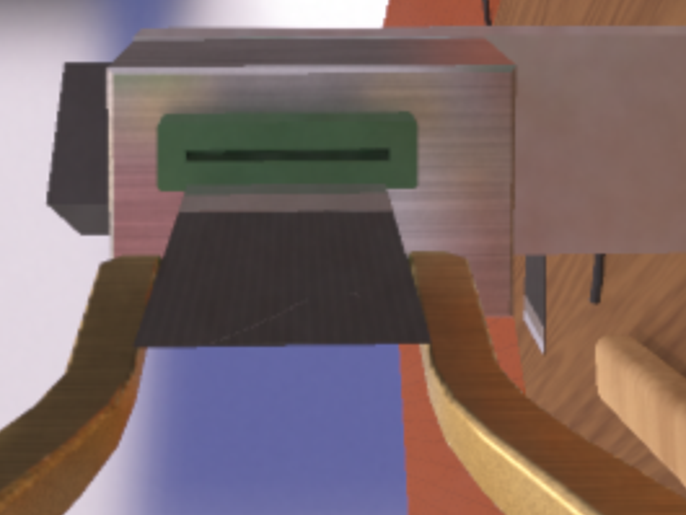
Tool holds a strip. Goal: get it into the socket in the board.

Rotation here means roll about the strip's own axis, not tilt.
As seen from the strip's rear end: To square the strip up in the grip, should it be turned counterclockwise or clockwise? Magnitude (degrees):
0°
